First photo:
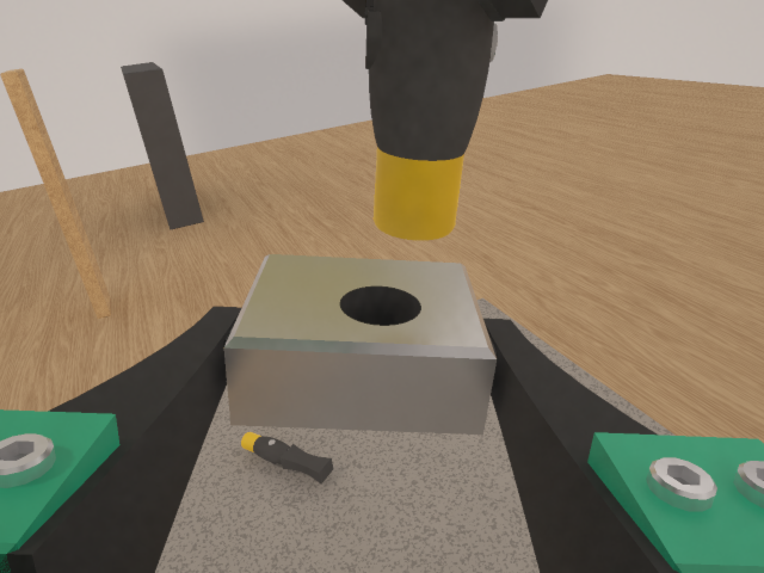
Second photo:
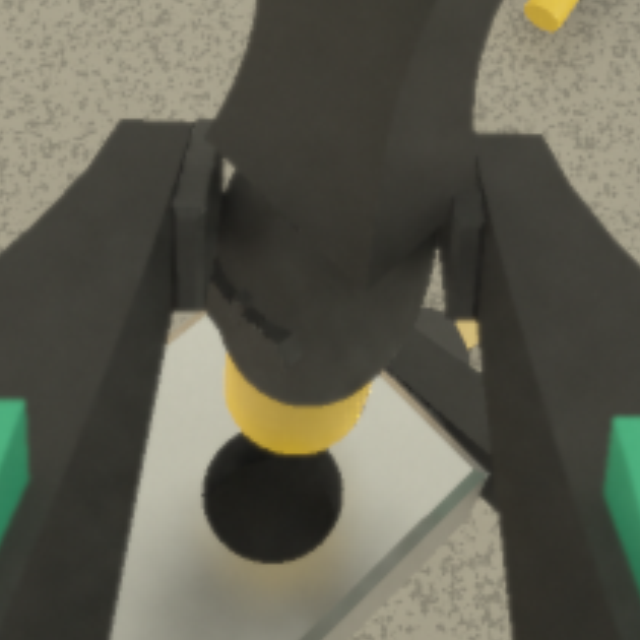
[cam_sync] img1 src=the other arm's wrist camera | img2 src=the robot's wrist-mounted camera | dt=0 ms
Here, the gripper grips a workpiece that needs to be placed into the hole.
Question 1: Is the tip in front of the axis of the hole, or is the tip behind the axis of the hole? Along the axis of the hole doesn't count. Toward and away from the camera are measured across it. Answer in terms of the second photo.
Behind
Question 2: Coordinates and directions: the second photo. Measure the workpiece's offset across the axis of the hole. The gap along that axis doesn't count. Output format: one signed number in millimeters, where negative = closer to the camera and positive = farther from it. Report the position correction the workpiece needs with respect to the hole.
-5
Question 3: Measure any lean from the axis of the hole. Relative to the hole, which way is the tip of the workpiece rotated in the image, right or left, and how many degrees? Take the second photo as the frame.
Left, 2 degrees
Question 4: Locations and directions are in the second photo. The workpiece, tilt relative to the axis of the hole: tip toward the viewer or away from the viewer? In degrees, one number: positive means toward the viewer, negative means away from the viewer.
-1
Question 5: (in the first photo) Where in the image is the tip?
[413, 224]
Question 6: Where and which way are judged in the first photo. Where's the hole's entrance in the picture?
[380, 304]
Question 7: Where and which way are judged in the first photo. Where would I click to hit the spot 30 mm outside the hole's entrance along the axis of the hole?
[391, 123]
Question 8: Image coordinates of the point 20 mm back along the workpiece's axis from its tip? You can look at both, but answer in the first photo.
[425, 97]
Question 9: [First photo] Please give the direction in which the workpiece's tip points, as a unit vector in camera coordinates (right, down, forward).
[-0.06, 0.87, 0.49]
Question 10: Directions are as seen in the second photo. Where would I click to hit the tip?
[295, 386]
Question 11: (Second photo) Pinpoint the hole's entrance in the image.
[273, 491]
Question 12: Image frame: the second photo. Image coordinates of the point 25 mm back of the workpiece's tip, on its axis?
[319, 268]
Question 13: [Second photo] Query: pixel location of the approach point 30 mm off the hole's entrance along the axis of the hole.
[287, 368]
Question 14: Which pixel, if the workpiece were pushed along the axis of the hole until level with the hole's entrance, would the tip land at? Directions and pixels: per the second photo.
[288, 439]
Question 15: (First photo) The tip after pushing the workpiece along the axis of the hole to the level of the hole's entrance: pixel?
[407, 297]
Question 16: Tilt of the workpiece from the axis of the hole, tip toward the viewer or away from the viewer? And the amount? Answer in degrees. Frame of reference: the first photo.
Away, 2°
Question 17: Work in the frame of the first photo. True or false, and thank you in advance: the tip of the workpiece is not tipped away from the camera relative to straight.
False
